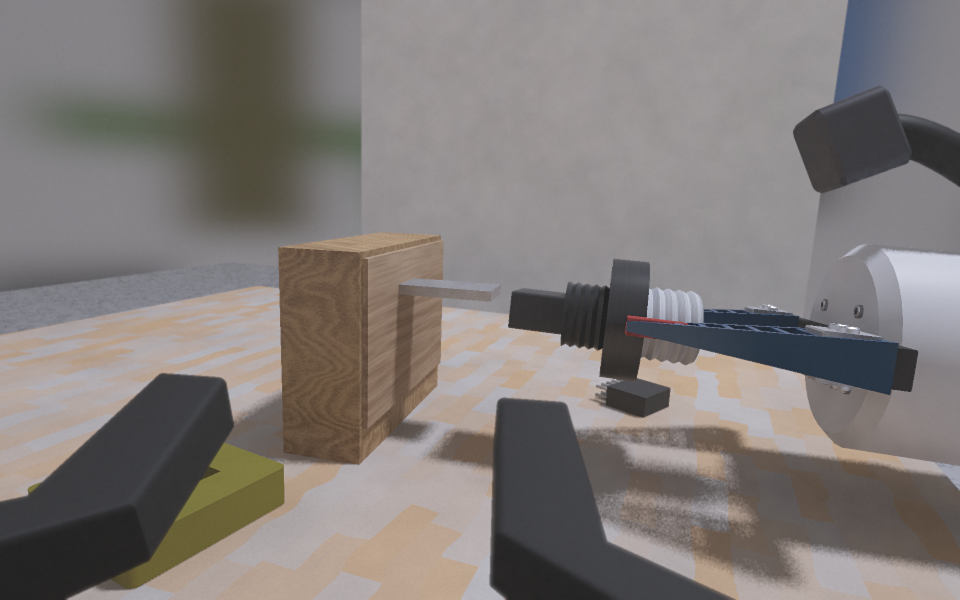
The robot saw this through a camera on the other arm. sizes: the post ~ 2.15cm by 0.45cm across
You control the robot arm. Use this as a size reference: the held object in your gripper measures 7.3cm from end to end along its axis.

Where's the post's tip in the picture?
(496, 292)
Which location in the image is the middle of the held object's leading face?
(515, 306)
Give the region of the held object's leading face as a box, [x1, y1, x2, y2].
[507, 287, 523, 328]
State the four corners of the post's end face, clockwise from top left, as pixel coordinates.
(491, 291), (501, 284), (500, 293), (490, 301)
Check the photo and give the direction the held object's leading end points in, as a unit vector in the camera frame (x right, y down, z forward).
[-0.97, -0.12, 0.22]
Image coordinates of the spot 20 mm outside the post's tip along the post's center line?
(540, 296)
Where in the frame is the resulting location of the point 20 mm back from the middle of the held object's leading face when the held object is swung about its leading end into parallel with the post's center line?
(562, 310)
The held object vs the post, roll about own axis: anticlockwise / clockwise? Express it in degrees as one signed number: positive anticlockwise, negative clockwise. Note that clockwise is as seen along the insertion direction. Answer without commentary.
-6
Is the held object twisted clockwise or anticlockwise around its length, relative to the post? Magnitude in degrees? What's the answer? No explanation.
6° clockwise
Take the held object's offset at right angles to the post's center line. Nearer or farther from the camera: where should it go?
farther
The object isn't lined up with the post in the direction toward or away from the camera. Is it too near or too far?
Too near
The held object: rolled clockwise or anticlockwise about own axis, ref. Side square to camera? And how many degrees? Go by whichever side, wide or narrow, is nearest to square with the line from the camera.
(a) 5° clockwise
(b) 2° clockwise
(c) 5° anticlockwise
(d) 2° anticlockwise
c
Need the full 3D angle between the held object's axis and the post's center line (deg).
2
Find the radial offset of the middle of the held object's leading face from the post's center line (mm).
9.8
